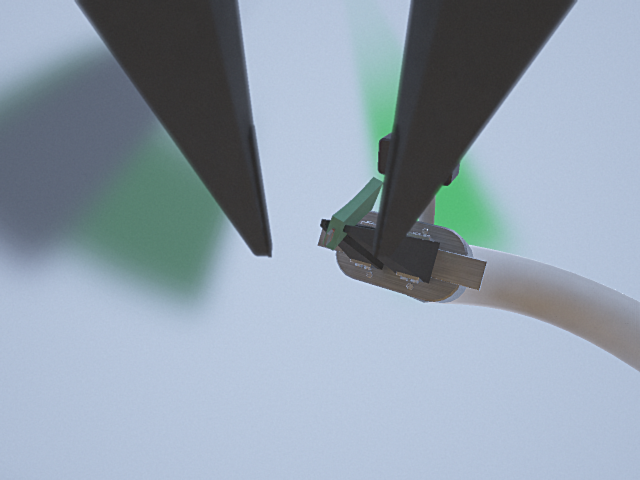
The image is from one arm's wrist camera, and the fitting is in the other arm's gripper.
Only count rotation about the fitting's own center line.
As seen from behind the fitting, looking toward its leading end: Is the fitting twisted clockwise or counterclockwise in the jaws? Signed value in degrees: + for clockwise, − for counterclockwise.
-19
